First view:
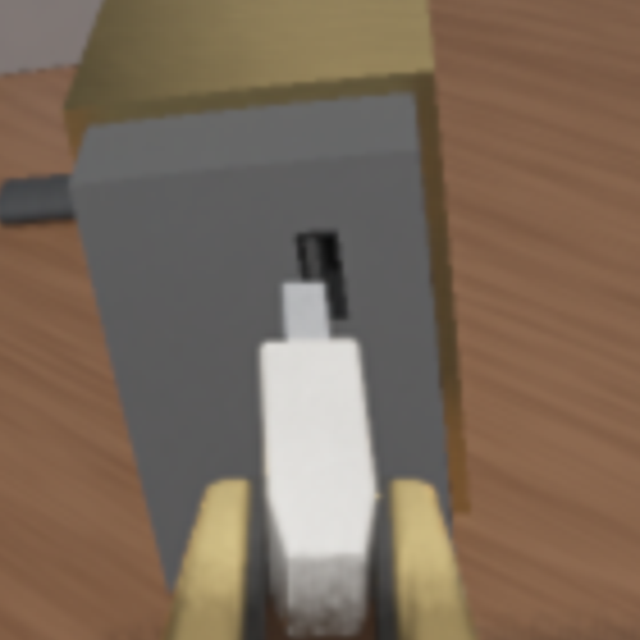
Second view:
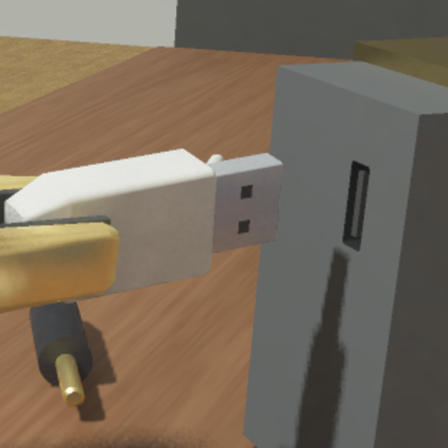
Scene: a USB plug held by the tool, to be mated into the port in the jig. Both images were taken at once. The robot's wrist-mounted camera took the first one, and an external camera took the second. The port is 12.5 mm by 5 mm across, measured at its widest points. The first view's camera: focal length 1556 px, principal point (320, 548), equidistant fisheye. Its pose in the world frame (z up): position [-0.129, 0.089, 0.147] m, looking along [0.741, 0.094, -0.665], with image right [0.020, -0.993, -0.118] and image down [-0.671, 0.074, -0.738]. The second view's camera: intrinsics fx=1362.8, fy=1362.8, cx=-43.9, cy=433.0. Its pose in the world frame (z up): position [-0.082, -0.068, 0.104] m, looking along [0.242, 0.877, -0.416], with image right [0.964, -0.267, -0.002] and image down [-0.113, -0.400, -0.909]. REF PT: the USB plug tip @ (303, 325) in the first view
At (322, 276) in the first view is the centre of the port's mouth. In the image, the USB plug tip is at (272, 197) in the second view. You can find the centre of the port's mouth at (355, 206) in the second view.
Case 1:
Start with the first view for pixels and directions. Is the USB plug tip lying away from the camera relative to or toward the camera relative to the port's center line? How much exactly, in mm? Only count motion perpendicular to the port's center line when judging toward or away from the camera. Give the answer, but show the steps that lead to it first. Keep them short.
The first view: tip at (303, 325), port at (322, 276)
The second view: tip at (272, 197), port at (355, 206)
Let g be the gap along the axis, d the offset away from the first view's camera, and s the offset to the right in the first view
s ≈ -1.9 mm
In the first view it looks 5.4 mm out along the axis: 0.53 g + 0.85 d + 0.01 s = 5.4
In the second view it looks 11.4 mm out along the axis: 0.86 g + 0.23 d - 0.46 s = 11.4
Solving: g = 12.6 mm, d = -1.5 mm
Answer: Toward, 1.5 mm
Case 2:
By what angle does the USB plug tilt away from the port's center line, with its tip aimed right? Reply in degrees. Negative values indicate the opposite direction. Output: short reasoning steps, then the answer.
Tip at (303, 325)
30 mm back along its center line: (319, 520)
If it were straight, that would be at (294, 503)
The difference has a component of 26.1 px right
At about 10.53 px/mm, that's 26.1 / 10.53 = 2.5 mm
Its tail end leans asin(2.5 / 30) = 5° that way, so its tip points left
Answer: -5
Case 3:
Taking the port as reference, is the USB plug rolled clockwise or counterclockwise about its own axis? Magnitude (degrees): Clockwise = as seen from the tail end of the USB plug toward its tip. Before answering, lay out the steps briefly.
Across its tip, its midline runs from (282, 326) to (323, 325)
Matched to the port, that would run from (282, 328) to (323, 323)
So it's rolled about 7° clockwise
Answer: Clockwise, 7°
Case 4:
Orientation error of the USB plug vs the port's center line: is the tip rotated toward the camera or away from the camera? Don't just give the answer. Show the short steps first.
Tip at (303, 325)
30 mm back along its center line: (319, 520)
If it were straight, that would be at (294, 503)
The difference has a component of 16.9 px away from the camera
At about 7.96 px/mm, that's 16.9 / 7.96 = 2.1 mm
Its tail end leans asin(2.1 / 30) = 4° that way, so its tip points toward the camera
Answer: Toward
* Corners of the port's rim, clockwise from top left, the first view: (294, 233), (337, 229), (349, 319), (307, 322)
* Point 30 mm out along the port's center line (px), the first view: (316, 434)
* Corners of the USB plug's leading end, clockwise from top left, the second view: (267, 152), (284, 162), (277, 241), (260, 229)
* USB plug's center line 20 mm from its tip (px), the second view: (146, 221)
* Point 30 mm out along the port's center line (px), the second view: (164, 221)
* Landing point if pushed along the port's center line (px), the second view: (351, 190)
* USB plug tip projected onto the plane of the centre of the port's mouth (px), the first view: (306, 264)
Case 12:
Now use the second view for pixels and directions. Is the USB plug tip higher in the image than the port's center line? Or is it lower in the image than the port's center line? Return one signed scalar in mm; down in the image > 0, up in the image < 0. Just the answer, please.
-2.2
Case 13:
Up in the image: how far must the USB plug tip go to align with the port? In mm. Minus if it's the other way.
-2.2
